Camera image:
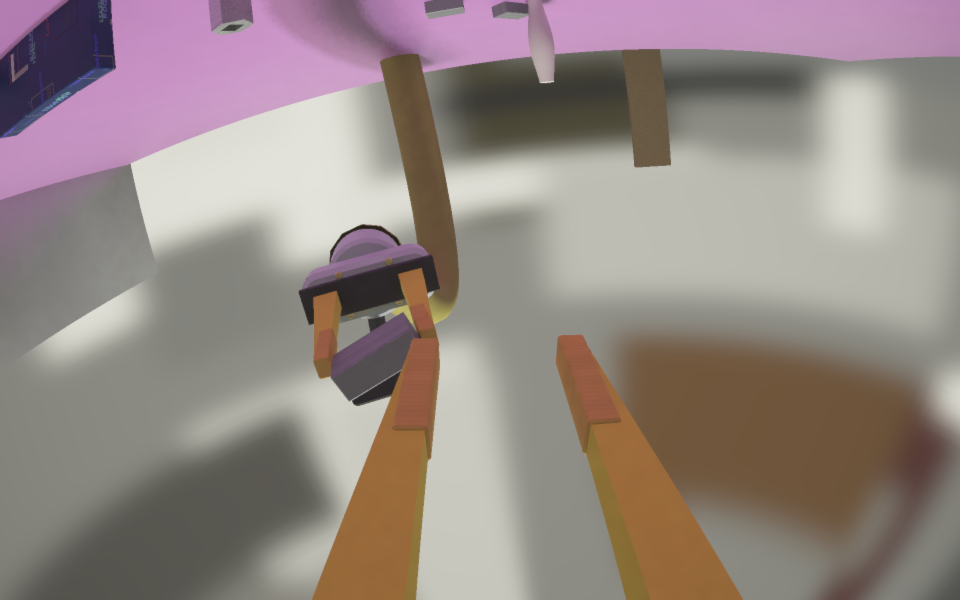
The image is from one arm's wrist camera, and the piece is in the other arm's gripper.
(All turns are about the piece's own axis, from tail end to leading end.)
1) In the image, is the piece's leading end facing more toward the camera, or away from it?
Toward
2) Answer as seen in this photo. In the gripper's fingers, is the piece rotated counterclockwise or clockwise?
Counterclockwise
